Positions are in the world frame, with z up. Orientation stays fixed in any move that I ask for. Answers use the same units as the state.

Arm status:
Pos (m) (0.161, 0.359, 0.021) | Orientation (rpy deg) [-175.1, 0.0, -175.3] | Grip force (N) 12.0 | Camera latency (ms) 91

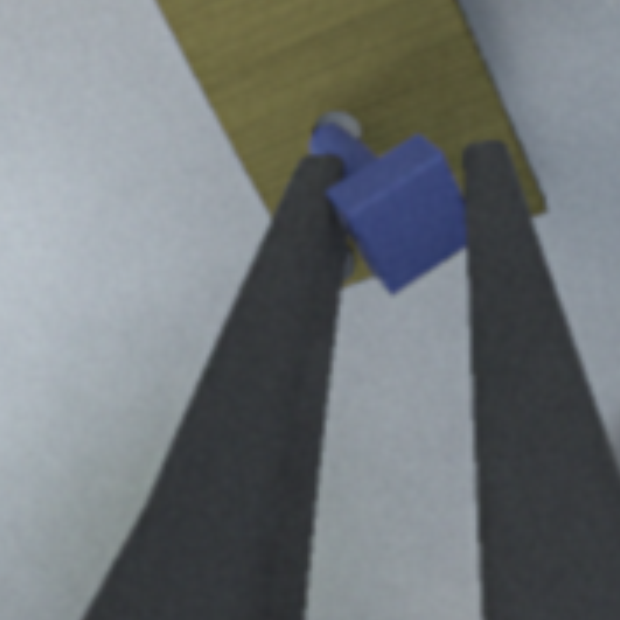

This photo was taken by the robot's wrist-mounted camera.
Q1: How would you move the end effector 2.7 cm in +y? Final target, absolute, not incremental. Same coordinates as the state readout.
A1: (0.161, 0.386, 0.021)
